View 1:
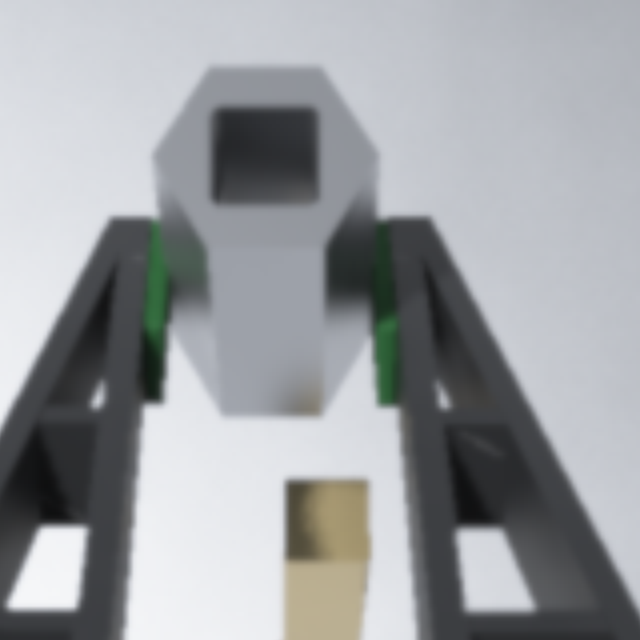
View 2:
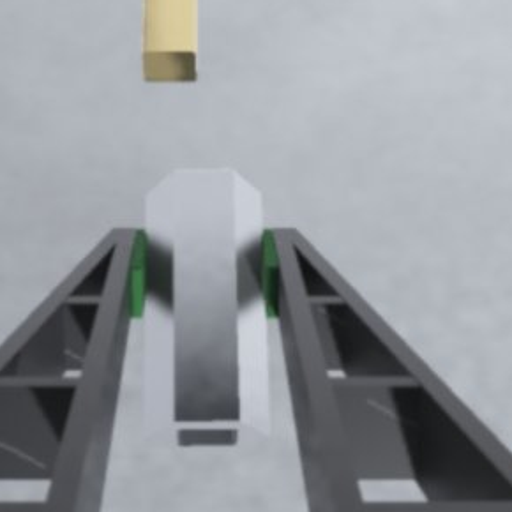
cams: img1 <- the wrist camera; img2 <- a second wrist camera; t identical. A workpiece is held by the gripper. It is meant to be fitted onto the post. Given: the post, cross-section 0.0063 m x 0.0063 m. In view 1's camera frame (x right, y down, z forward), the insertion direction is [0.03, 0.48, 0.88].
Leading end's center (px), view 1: [272, 336]
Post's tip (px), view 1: [327, 519]
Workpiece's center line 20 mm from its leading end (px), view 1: [267, 225]
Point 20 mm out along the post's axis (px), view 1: [332, 435]
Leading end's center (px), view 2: [203, 192]
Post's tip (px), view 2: [169, 67]
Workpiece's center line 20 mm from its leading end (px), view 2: [205, 345]
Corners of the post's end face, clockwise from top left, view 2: [141, 51], [196, 51], [196, 82], [144, 82]
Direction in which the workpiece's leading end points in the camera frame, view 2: [-0.01, -0.91, 0.42]
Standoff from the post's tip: 12 mm
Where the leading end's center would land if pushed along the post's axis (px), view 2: [203, 112]
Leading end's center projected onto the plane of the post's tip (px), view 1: [272, 389]

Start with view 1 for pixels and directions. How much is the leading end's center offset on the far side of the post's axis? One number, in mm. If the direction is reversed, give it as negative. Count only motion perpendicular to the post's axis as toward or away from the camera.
10

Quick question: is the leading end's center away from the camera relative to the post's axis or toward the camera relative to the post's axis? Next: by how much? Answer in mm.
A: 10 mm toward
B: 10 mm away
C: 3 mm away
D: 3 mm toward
B

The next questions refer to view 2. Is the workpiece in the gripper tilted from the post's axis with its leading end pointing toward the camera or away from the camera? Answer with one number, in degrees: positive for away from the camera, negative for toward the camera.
-1.2
